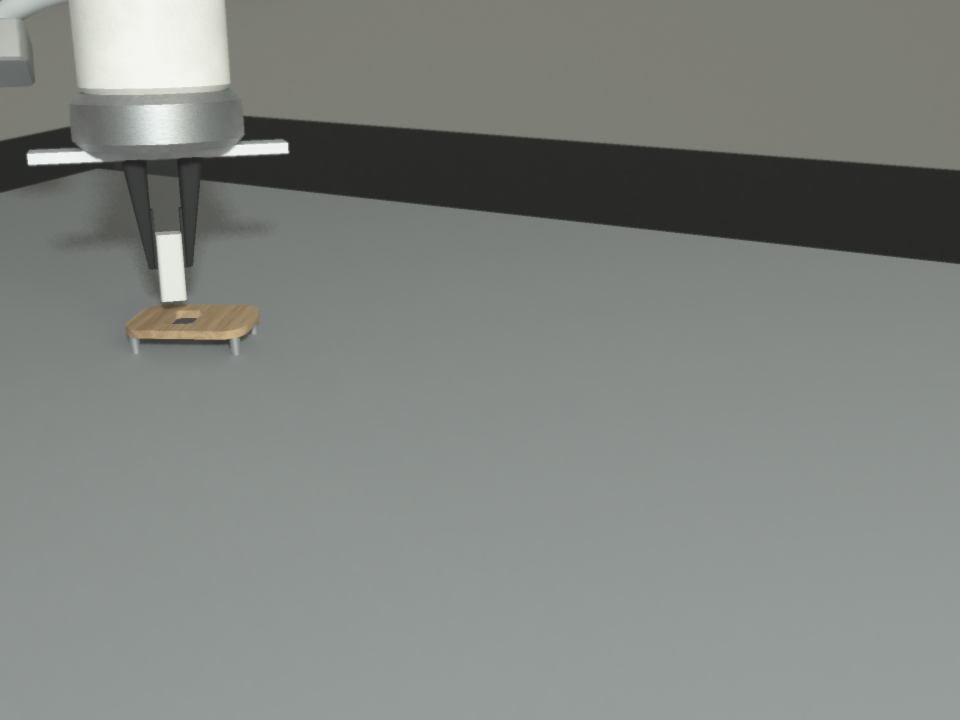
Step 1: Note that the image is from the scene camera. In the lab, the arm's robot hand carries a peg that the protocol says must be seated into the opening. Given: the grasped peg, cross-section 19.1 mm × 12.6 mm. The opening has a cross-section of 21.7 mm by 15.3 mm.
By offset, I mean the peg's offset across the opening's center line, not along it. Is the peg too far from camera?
Yes

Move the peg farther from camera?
No

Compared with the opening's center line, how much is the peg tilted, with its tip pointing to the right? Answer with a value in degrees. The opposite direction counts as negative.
-2

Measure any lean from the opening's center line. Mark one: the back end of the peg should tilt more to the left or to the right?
left

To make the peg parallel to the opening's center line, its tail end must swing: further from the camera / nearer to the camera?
nearer

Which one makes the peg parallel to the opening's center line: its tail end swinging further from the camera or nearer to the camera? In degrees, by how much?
9 deg nearer

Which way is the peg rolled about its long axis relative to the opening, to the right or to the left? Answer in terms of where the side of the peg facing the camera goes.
right

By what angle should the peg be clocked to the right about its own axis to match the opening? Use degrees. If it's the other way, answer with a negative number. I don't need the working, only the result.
-23

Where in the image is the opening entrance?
(184, 317)

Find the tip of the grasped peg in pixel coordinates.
(173, 298)

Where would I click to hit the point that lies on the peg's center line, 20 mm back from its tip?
(170, 259)

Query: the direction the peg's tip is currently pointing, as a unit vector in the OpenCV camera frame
[0.03, 0.98, 0.20]

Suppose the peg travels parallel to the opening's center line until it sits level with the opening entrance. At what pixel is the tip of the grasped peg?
(175, 315)

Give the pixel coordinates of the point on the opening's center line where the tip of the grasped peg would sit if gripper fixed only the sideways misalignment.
(182, 300)

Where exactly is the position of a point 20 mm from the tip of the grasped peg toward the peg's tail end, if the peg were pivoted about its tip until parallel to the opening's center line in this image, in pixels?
(168, 260)

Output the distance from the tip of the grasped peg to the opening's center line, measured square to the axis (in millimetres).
6.5
